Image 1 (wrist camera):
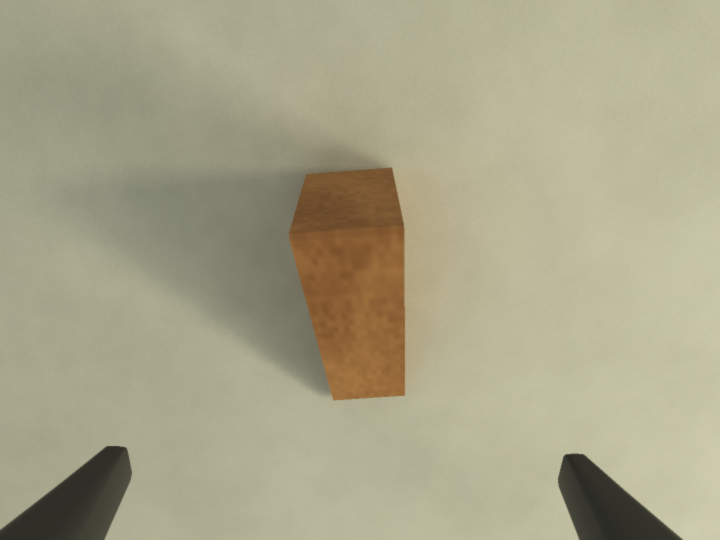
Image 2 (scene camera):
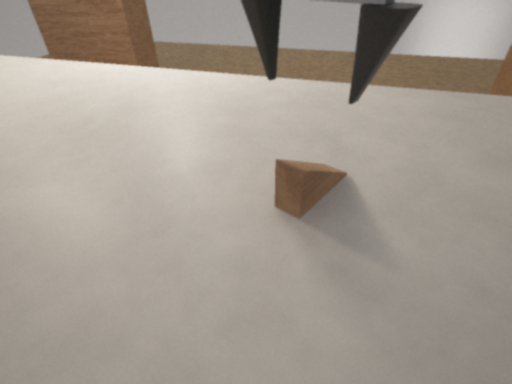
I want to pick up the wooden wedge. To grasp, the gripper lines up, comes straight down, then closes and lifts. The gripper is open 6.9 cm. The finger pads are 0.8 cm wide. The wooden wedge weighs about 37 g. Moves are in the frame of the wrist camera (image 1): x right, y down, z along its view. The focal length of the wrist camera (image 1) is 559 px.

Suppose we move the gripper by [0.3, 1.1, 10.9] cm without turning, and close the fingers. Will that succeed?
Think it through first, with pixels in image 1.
Open fingertips: [266, 386] and [459, 389]
Their height above the table: 1.0 cm
Way in: clear.
The fingers overlap it by 0.2 cm from their tips.
They meet a corner or a slope.
That's too steep for friction to hold.
Answer: No
